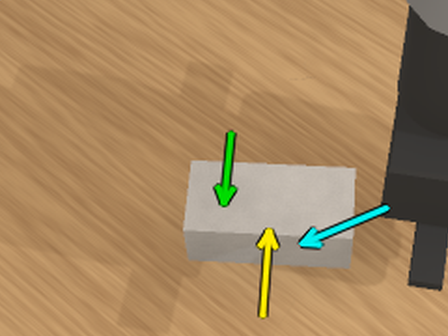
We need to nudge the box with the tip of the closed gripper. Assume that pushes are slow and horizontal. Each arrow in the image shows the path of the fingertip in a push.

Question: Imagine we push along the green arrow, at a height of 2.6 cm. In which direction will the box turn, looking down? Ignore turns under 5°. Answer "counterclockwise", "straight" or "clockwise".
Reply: counterclockwise
